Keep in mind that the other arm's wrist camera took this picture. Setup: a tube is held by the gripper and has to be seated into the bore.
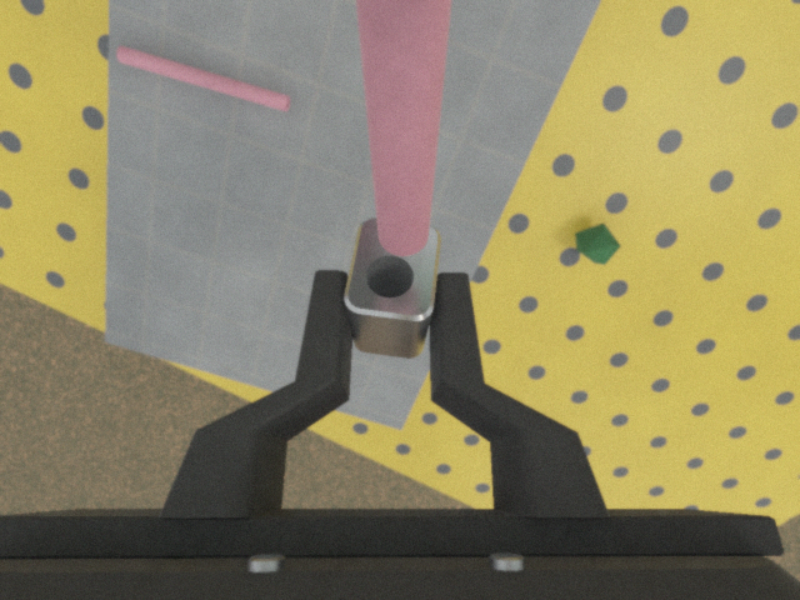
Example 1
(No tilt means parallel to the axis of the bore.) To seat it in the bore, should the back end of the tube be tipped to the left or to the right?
right

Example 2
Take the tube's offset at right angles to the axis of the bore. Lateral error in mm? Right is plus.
2.2 mm

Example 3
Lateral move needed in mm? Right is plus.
-2.2 mm

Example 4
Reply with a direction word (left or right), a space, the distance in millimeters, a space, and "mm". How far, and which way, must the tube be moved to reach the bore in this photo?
left 2.2 mm

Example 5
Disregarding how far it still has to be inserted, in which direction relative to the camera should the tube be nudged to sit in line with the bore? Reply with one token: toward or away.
toward

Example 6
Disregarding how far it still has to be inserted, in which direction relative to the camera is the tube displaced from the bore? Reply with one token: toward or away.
away
